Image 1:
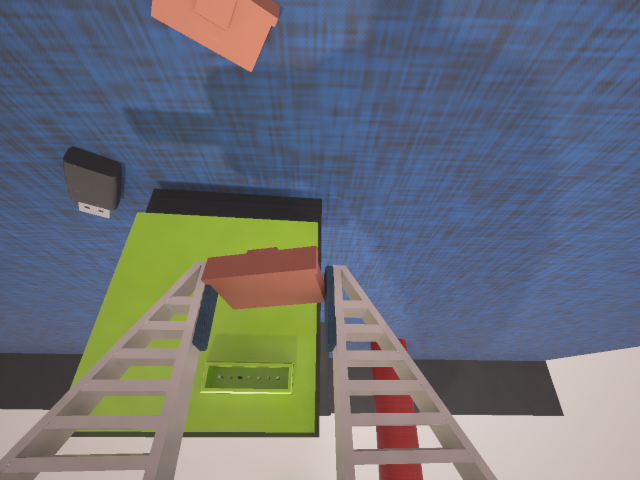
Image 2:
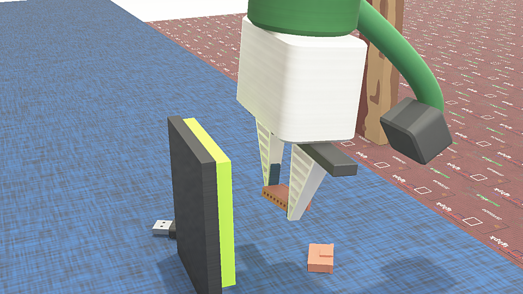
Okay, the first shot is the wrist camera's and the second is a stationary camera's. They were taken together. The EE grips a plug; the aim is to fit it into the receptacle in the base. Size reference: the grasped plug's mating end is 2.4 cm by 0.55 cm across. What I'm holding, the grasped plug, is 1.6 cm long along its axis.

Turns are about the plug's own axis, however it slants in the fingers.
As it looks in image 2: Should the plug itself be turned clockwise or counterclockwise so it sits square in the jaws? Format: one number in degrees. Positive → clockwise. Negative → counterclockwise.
2
